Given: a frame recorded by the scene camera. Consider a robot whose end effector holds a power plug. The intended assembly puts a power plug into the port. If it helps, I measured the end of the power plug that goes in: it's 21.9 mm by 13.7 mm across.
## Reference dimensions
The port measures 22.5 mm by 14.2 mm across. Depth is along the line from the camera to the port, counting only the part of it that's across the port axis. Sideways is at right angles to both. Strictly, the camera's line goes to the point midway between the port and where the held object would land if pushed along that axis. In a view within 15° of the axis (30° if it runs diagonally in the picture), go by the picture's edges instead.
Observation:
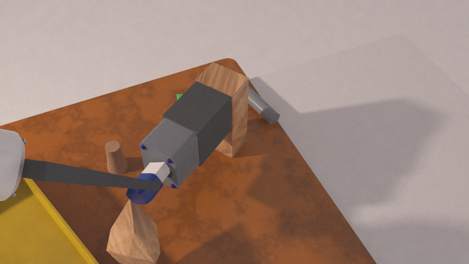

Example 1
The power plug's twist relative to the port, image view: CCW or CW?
CCW

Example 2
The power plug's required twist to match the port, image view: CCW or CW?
CW

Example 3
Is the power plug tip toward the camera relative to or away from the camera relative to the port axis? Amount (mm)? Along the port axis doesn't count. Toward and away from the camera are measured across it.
Unclear from this view: somewhere between 15.0 mm toward and 5.0 mm toward. I'd look again from closer, or from another side.
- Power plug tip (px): x=161, y=167
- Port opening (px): x=163, y=170
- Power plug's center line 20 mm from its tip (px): x=149, y=182
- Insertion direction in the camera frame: [0.53, -0.64, 0.56]
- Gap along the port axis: 1.8 mm
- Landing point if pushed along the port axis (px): x=162, y=165
